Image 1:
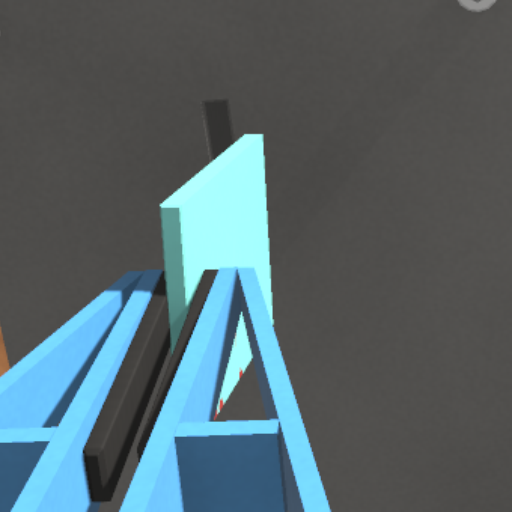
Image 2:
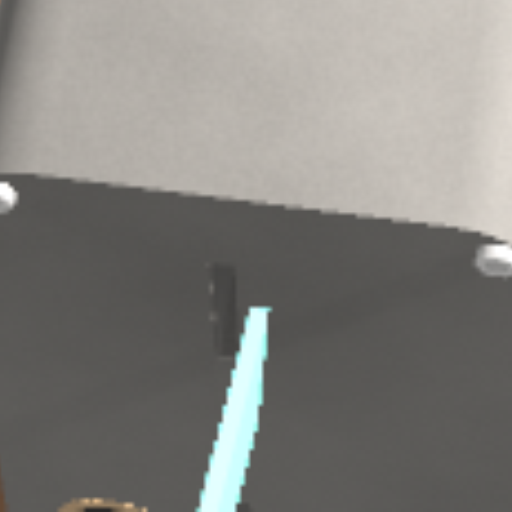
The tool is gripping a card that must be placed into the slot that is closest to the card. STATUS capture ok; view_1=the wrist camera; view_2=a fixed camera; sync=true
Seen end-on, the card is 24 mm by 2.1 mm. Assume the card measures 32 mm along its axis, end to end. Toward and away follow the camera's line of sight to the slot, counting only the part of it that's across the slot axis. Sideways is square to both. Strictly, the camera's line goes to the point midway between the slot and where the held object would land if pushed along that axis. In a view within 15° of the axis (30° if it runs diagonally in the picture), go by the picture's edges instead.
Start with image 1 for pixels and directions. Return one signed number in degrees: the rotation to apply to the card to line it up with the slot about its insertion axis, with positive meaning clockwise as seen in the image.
-3
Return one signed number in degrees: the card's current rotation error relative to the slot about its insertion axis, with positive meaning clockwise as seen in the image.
3
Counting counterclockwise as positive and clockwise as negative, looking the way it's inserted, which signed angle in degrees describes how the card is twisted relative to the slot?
-3°
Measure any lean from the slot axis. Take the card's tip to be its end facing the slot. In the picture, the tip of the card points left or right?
right
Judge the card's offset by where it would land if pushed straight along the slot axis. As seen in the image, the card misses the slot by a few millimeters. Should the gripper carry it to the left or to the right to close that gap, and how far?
To the left, 5 mm
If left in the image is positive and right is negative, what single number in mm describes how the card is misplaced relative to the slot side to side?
-5 mm
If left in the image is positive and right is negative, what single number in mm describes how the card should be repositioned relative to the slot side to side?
+5 mm
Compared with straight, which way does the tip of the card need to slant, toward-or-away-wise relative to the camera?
Toward the camera
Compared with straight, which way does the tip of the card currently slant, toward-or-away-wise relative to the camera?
Away from the camera
